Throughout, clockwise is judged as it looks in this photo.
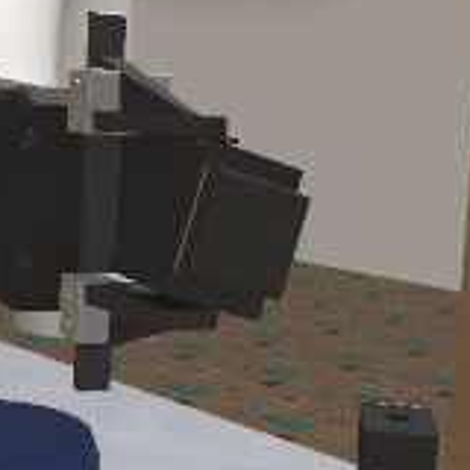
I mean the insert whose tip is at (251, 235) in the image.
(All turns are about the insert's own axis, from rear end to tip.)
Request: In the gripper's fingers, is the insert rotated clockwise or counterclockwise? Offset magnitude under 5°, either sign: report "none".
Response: clockwise
